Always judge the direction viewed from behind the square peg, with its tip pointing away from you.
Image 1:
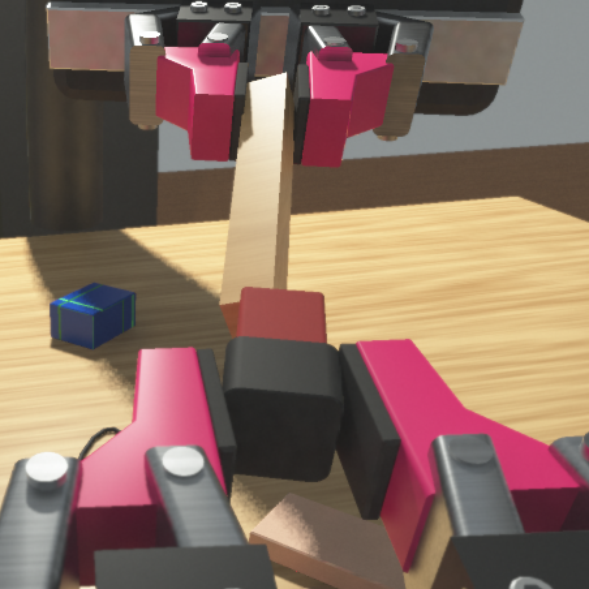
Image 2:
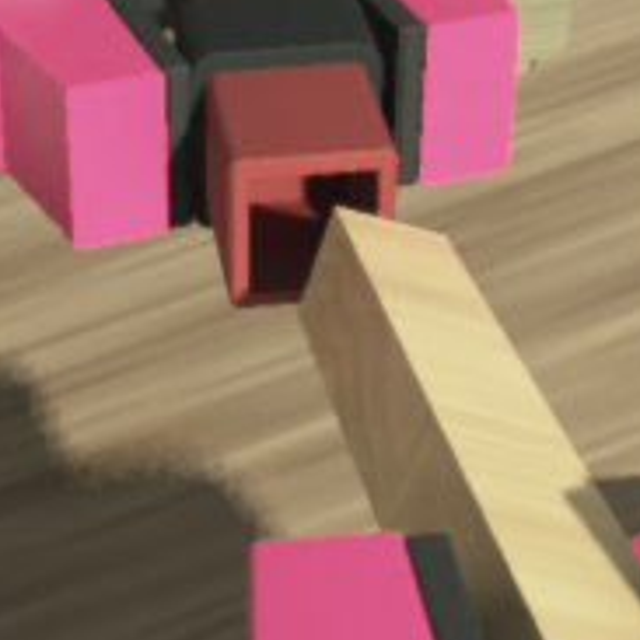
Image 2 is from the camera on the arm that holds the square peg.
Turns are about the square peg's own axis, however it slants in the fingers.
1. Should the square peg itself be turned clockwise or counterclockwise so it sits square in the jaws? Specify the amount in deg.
19° counterclockwise

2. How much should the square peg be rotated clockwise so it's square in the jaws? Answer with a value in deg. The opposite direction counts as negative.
-19
